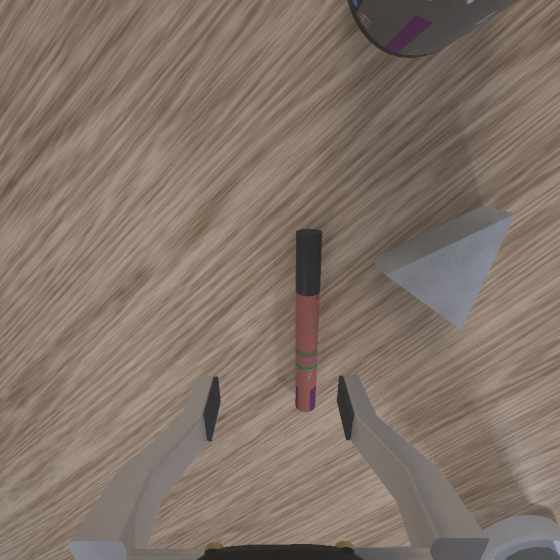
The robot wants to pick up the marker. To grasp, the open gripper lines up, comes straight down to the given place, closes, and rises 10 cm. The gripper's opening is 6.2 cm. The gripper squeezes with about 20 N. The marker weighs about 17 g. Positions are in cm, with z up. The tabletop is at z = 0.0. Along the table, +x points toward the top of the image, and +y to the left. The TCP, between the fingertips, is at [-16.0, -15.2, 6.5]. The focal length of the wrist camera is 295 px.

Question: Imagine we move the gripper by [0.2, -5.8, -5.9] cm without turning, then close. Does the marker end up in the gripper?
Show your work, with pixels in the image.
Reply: Open fingertips: [316, 325] and [403, 324]
Their height above the table: 0.6 cm
Way in: a finger hits the marker at [308, 322].
Answer: No.
